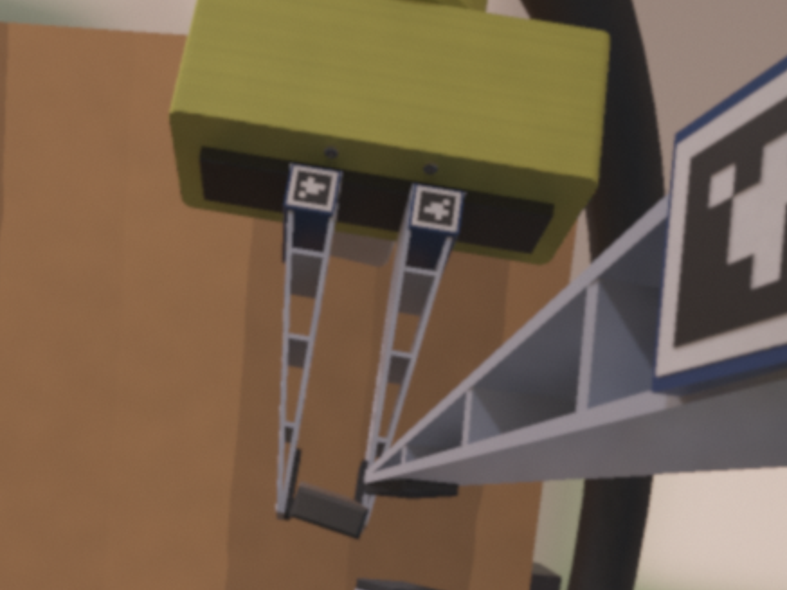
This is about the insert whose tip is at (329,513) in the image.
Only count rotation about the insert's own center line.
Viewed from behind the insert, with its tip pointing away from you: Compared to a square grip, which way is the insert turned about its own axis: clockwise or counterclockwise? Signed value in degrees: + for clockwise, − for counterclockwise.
-9

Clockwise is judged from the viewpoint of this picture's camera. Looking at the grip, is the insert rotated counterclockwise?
no

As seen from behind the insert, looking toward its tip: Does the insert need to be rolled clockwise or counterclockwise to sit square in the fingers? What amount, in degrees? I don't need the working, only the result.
clockwise, 9°
